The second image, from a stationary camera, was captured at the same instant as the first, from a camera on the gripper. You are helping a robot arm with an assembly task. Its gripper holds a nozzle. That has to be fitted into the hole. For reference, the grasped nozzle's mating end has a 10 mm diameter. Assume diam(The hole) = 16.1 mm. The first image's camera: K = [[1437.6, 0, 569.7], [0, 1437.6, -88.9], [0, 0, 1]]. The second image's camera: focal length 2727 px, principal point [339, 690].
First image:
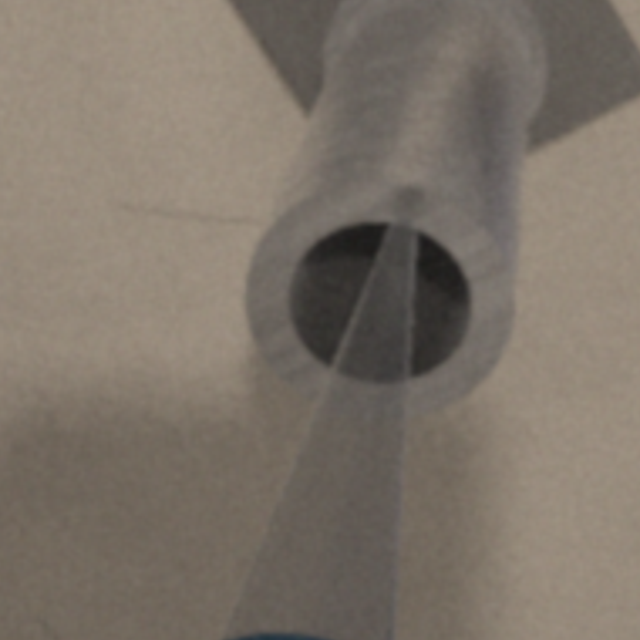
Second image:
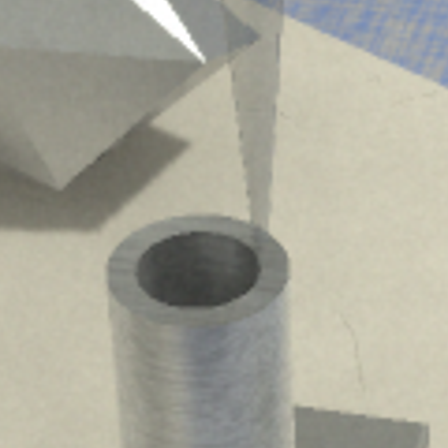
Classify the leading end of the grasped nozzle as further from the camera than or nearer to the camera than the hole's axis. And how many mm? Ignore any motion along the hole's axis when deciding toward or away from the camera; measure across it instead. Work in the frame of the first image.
nearer, 9.3 mm
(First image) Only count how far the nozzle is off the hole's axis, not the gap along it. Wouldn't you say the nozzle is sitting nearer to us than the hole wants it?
Yes
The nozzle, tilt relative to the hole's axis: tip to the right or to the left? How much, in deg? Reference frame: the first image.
0.0 deg
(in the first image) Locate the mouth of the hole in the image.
[380, 304]
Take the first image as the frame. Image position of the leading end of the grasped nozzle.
[405, 219]
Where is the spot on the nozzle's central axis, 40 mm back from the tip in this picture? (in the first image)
[330, 554]
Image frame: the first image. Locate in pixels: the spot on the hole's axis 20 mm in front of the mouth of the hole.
[346, 450]
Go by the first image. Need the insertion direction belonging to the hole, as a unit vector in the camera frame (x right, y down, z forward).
[0.00, -0.28, 0.96]
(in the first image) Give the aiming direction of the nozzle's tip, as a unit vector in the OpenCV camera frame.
[0.00, -0.28, 0.96]
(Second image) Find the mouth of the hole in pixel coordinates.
[197, 269]
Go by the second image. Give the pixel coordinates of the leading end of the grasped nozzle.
[260, 238]
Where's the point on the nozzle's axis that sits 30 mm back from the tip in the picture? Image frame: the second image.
[253, 37]
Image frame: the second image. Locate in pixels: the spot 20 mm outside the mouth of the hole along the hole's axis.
[190, 139]
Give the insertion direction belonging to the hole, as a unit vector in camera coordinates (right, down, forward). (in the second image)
[0.01, 0.69, 0.72]
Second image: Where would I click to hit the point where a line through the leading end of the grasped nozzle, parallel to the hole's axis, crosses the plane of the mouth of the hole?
[260, 246]
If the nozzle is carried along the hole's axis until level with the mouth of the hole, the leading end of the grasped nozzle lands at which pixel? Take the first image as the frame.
[407, 212]
